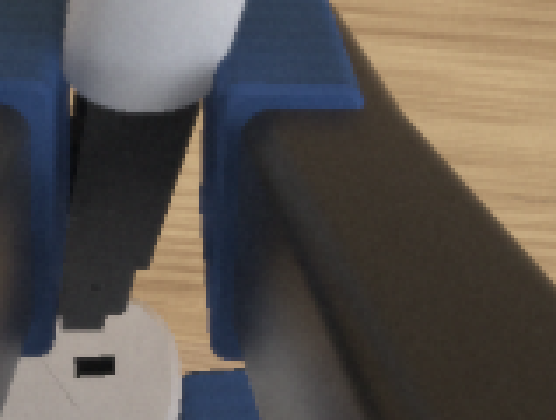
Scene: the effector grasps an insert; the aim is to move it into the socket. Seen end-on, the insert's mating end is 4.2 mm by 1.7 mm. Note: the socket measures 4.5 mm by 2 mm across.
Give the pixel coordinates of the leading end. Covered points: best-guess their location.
(81, 322)
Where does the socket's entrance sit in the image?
(94, 366)
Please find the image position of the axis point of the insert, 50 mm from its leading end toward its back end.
(137, 81)
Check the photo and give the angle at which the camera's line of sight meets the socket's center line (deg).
16°
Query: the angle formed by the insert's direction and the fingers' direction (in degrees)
58°
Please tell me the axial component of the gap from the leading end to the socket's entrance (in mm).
9.8 mm
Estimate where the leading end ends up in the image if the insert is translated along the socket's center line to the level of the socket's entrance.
(84, 353)
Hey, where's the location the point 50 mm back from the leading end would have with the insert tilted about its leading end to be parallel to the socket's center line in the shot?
(63, 83)
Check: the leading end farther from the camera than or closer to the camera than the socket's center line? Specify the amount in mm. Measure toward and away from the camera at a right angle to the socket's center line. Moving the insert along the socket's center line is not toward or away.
Farther, 1.5 mm
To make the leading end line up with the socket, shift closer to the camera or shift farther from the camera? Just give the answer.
Closer
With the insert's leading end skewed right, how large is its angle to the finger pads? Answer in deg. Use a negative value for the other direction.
-6
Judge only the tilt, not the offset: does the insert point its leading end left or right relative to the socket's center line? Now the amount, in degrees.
Left, 6°
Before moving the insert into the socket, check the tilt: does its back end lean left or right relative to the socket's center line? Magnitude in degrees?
Right, 6°
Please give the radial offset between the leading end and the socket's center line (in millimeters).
1.8 mm
